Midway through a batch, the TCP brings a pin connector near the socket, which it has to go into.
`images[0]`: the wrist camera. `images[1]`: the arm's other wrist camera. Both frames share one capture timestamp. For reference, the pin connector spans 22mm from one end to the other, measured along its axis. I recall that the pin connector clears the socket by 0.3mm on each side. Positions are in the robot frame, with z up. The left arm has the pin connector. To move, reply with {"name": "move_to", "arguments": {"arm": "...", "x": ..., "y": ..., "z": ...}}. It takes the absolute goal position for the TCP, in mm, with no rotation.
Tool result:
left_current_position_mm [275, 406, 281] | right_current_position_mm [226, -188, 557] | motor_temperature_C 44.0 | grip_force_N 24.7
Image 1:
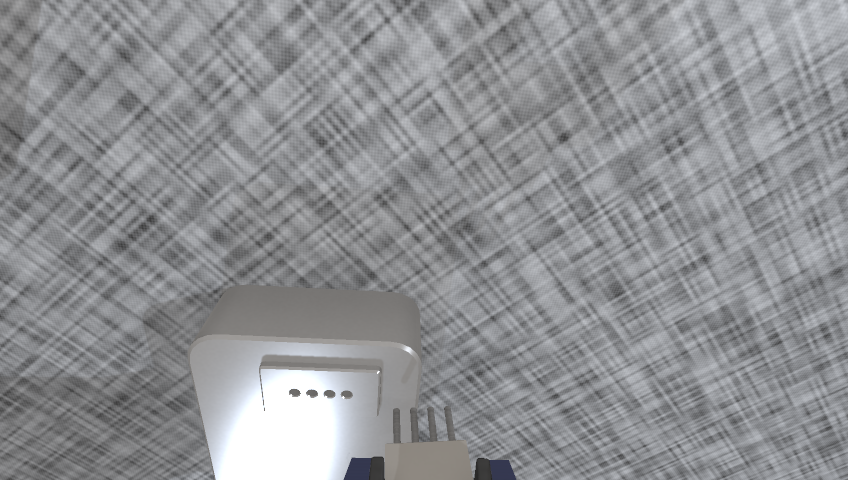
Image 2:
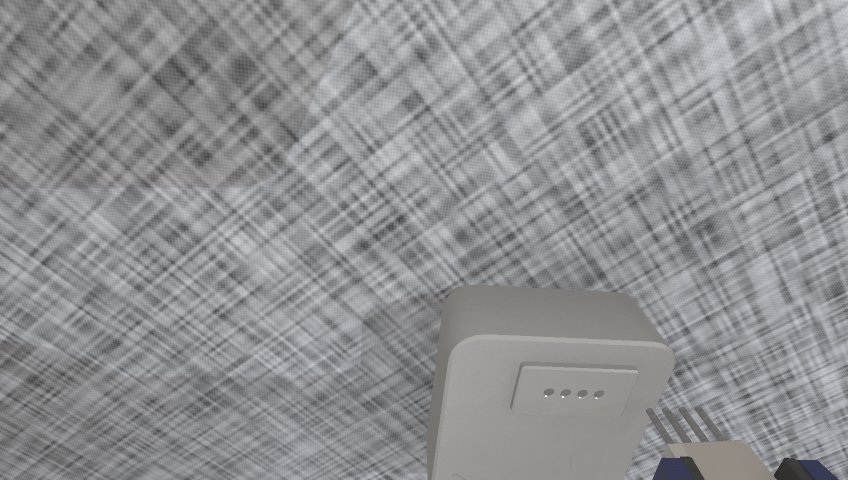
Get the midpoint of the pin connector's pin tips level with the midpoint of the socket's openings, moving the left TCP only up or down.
{"name": "move_to", "arguments": {"arm": "left", "x": 275, "y": 406, "z": 279}}
